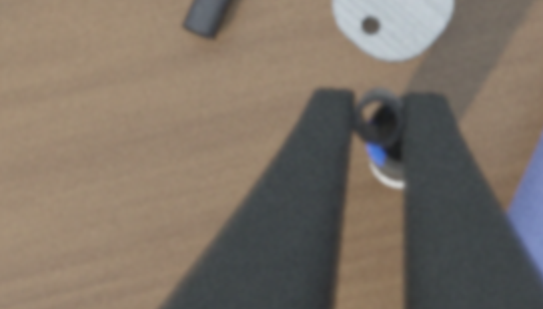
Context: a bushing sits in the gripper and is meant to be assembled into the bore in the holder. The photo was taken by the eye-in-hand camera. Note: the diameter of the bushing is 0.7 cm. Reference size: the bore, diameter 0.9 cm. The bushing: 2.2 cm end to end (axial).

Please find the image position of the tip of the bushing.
(379,109)

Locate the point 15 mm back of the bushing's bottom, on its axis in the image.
(378,117)

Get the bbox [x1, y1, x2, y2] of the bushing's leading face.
[357, 87, 401, 132]

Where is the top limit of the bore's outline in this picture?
(404,105)

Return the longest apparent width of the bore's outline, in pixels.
58

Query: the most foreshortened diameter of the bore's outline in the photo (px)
57

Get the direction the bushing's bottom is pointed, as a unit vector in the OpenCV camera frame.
[-0.01, 0.06, 1.00]

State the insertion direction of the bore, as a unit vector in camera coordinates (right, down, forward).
[-0.01, 0.26, 0.96]

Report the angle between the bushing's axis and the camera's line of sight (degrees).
4

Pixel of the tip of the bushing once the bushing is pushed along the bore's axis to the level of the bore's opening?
(379,110)

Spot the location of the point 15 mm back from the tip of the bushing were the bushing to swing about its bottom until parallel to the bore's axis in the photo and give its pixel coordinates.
(378,95)

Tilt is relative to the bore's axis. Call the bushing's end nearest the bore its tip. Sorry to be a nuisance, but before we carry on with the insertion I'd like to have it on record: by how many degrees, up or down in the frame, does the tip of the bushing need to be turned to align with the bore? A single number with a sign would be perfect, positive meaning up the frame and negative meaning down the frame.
-12°

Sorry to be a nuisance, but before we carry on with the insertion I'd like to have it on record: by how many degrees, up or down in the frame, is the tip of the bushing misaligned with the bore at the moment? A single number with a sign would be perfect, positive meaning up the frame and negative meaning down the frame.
+12°

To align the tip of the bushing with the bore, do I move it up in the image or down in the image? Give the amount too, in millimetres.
4 mm down

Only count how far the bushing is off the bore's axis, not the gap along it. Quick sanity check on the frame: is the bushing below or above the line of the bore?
Above

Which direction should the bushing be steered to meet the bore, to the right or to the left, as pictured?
It should be steered to the right.

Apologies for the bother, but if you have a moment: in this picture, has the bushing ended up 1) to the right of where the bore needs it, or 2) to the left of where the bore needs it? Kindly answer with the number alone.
2
